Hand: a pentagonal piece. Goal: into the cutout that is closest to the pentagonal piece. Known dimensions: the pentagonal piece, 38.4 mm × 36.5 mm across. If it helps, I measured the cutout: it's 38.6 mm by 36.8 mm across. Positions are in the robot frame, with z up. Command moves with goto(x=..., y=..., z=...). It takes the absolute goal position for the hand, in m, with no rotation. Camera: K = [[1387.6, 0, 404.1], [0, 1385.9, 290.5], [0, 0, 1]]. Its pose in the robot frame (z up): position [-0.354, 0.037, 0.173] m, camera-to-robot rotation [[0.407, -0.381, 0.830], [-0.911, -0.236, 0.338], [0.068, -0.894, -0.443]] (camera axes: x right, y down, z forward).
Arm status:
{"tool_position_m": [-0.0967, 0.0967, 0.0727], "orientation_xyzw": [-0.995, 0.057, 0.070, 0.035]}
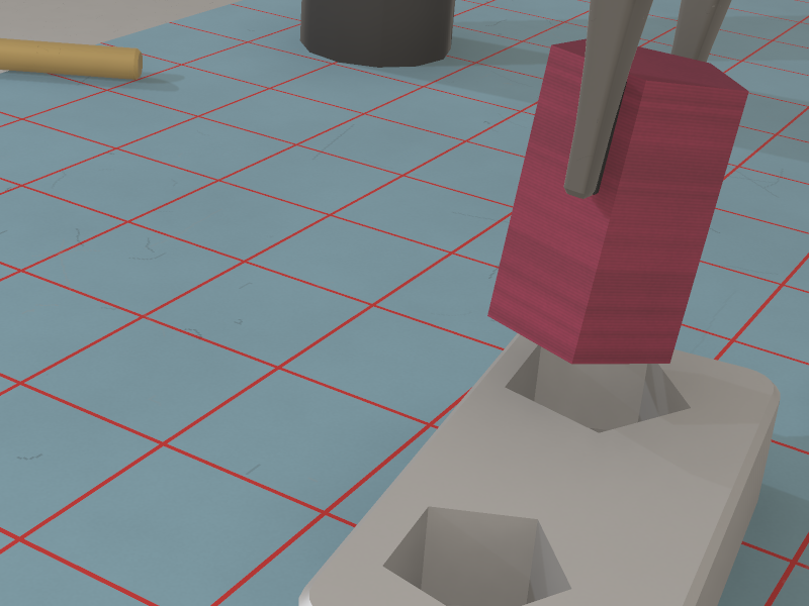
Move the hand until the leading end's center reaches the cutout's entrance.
goto(x=-0.0967, y=0.0916, z=0.0613)
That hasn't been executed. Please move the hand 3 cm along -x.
goto(x=-0.1267, y=0.0967, z=0.0727)
